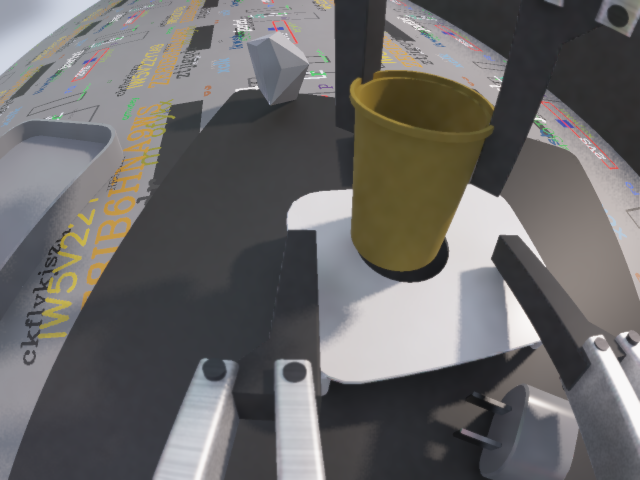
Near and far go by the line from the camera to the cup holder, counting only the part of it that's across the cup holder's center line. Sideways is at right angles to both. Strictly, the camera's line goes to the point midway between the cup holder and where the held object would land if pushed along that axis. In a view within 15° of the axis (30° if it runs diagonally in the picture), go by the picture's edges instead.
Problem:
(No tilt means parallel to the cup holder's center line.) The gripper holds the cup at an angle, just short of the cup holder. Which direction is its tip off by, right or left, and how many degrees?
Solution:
Right, 2 degrees
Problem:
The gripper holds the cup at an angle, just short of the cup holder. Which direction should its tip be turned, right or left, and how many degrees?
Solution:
Left, 2 degrees
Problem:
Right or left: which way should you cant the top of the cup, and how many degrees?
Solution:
Right, 2 degrees
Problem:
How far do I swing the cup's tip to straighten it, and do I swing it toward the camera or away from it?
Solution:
2°, away from the camera
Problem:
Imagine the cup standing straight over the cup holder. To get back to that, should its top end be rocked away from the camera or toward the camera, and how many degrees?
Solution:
Toward the camera, 2 degrees.
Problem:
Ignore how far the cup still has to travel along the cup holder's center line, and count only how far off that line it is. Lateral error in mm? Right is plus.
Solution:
-3.2 mm
